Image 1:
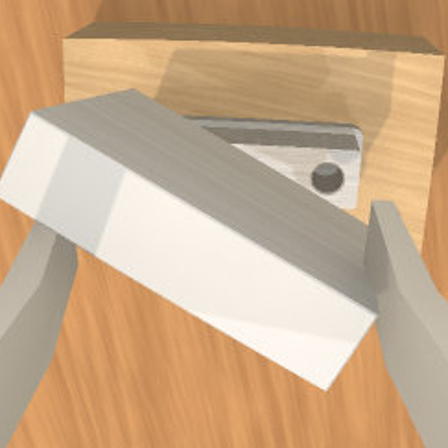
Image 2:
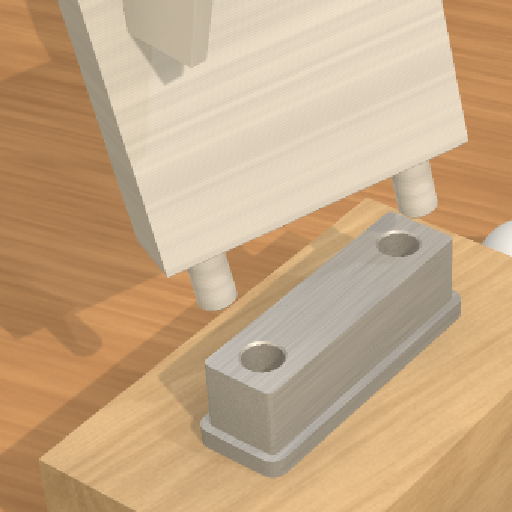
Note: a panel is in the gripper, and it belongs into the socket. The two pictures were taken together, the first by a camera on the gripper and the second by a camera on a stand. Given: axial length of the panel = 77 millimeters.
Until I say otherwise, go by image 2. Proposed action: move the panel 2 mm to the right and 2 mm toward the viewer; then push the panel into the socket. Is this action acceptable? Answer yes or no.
No. Swing the panel's back end 10 degrees to the right, pivoting on its leading end. Roll it 27 degrees anticlockwise, as seen from its back end. Then make that move, and guide it straight in.
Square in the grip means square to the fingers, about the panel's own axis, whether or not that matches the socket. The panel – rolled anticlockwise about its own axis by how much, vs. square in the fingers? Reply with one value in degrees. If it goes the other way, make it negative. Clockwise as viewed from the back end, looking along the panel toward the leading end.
-28
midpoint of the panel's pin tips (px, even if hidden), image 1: [243, 174]
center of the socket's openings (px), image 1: [244, 174]
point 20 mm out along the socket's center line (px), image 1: [239, 200]
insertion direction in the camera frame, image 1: [0.07, -0.41, 0.91]
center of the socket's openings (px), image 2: [332, 297]
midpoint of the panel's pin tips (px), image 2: [319, 253]
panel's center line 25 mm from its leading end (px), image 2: [292, 149]
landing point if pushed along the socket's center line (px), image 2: [321, 291]
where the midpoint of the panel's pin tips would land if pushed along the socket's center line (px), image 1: [245, 162]
